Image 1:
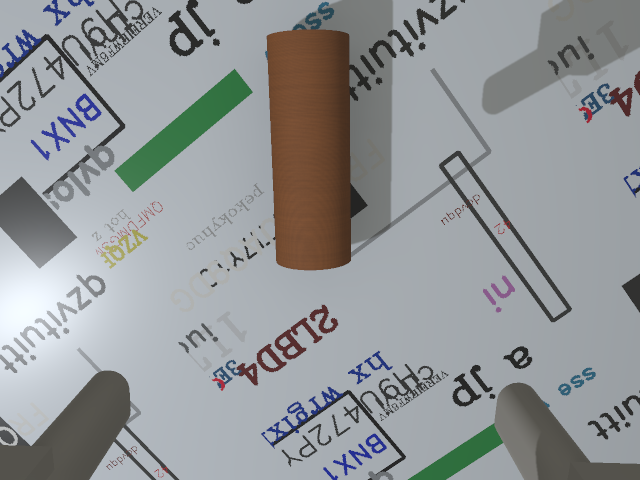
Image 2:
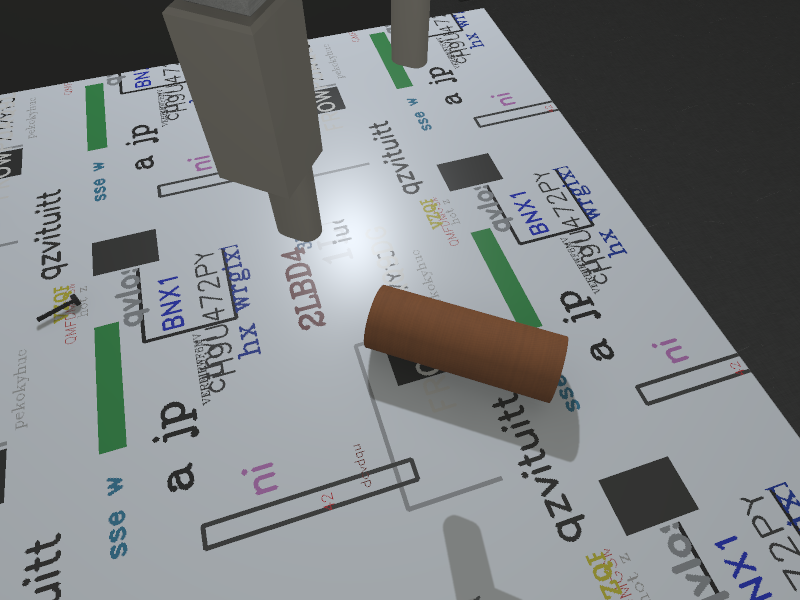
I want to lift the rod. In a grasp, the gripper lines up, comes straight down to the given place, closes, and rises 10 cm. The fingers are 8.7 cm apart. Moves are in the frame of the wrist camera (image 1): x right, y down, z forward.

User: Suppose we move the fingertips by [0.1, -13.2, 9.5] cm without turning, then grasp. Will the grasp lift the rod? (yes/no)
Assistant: no

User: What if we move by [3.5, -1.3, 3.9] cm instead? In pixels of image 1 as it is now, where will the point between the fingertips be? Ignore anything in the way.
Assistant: [427, 322]

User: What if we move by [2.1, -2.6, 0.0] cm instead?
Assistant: [399, 296]

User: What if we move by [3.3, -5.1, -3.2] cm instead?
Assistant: [495, 172]
